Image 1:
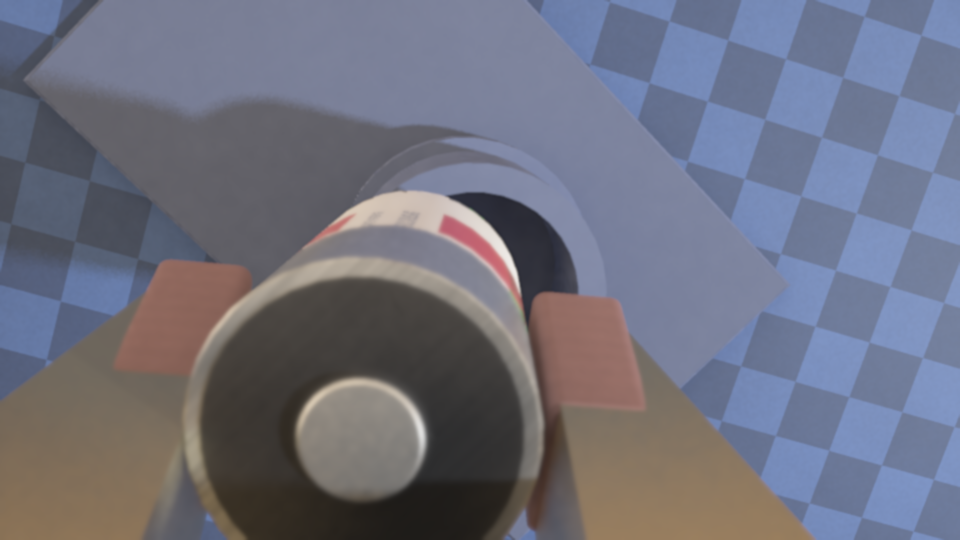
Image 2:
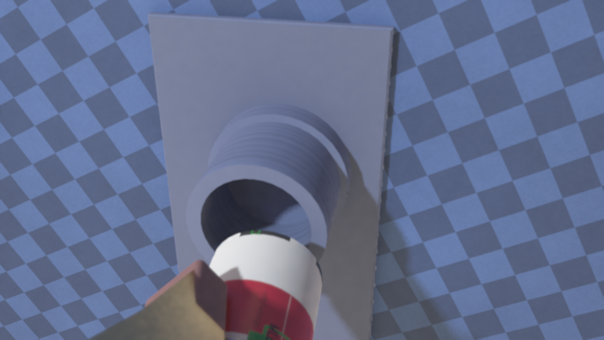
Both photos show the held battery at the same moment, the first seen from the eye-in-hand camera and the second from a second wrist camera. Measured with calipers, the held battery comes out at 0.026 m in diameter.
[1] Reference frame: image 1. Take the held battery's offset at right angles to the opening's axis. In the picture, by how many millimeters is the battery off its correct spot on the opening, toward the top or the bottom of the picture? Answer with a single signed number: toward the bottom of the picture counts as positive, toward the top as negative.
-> -2 mm
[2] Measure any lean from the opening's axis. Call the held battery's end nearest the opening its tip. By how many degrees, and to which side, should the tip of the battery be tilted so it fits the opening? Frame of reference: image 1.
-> 4° to the left
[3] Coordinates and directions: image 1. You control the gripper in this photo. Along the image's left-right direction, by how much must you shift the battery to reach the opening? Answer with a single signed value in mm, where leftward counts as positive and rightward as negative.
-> -8 mm
